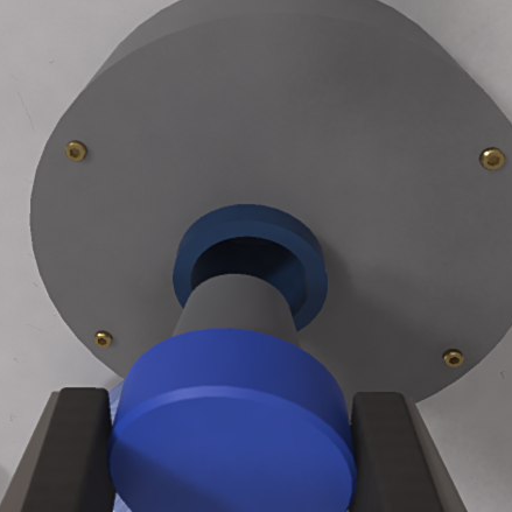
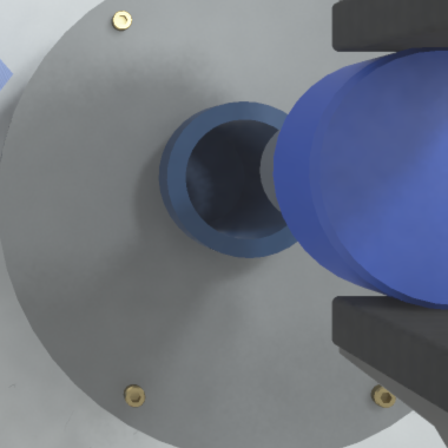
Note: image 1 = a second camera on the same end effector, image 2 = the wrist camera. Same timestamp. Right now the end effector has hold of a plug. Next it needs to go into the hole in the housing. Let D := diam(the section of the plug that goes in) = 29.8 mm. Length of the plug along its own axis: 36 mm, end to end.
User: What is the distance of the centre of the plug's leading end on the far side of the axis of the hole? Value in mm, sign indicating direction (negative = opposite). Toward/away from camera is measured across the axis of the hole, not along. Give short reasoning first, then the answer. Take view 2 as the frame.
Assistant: View 2: leading end at [314, 171], hole at [246, 179]
View 1: leading end at [237, 315], hole at [249, 284]
Let g be the gap along the axis, d the offset away from view 2's camera, and s the offset downward in view 2
s ≈ -2.5 mm
In view 2 it looks 13.4 mm out along the axis: 0.42 g + 0.91 d + 0.02 s = 13.4
In view 1 it looks 6.7 mm out along the axis: 0.67 g - 0.74 d + 0.03 s = 6.7
Solving: g = 17.5 mm, d = 6.7 mm
So: 6.7
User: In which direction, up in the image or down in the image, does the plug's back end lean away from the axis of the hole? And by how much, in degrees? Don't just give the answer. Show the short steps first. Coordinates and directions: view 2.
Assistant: Leading end at [314, 171]
30 mm back along its center line: [420, 175]
If it were straight, that would be at [420, 175]
The difference has a component of 0.0 px down in the image
At about 6.0 px/mm, that's 0.0 / 6.0 = 0.0 mm
Its back end leans asin(0.0 / 30) = 0° that way
So: 0°
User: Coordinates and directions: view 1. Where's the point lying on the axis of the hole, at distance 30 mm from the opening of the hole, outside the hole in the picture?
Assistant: [245, 387]
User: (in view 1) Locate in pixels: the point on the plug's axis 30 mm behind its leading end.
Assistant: [230, 447]
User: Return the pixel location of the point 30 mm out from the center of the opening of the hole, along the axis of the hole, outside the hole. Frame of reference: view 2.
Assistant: [316, 183]
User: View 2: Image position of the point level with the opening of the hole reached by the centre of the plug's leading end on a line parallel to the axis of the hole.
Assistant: [273, 170]
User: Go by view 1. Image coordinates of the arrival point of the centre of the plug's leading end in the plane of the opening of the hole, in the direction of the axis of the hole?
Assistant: [240, 262]
